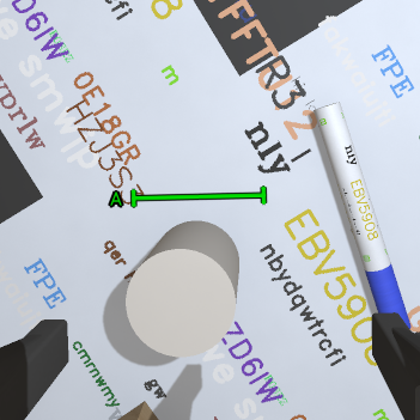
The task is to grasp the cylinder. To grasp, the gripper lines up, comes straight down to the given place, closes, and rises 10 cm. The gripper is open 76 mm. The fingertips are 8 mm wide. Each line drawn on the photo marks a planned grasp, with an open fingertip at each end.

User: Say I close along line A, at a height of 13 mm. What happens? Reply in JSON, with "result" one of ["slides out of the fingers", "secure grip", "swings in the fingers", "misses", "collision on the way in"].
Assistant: {"result": "misses"}
